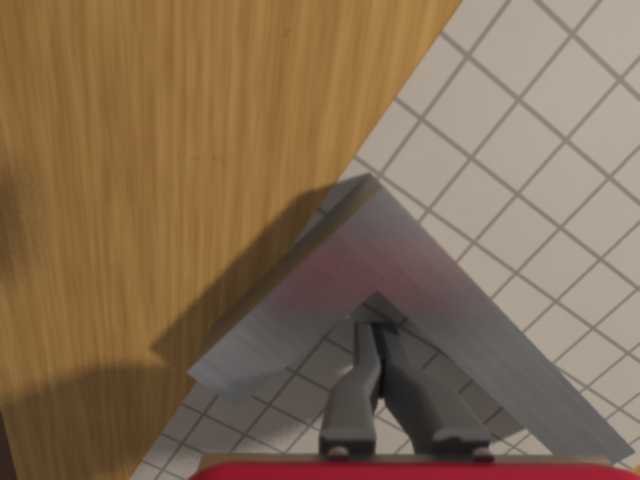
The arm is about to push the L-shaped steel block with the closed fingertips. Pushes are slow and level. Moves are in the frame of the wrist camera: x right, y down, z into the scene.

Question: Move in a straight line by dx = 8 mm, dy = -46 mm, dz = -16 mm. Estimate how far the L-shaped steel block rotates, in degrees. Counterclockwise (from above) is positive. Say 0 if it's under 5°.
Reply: -17

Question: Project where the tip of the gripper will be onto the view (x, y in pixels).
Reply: (403, 229)
